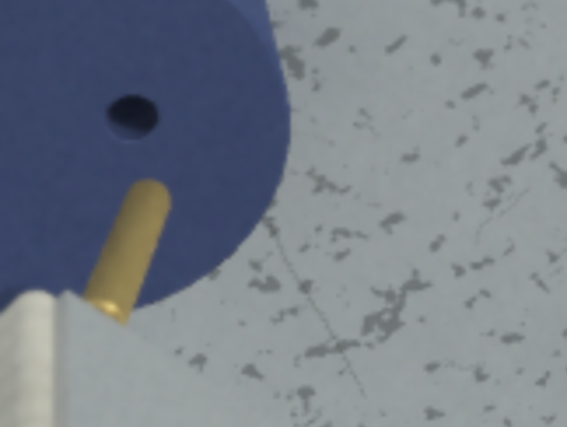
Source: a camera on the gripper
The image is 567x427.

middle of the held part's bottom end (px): [148, 198]
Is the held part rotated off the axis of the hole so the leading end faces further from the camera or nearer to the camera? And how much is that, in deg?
12° further
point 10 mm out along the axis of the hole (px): [138, 182]
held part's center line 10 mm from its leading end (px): [129, 248]
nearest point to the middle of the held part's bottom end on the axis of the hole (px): [139, 191]
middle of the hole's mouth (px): [131, 119]
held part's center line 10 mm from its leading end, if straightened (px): [156, 270]
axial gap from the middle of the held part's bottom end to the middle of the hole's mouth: 11.3 mm
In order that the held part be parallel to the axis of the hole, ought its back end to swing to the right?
yes
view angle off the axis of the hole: 32°
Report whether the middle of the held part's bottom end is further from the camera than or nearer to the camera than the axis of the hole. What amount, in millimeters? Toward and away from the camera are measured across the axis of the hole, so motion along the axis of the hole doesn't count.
0.8 mm further
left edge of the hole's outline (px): [106, 122]
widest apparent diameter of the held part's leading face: 45 px
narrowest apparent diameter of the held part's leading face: 41 px
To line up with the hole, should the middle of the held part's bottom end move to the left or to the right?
left
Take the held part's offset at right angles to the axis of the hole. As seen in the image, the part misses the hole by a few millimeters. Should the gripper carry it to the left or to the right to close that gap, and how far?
To the left, 0.7 mm
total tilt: 17°
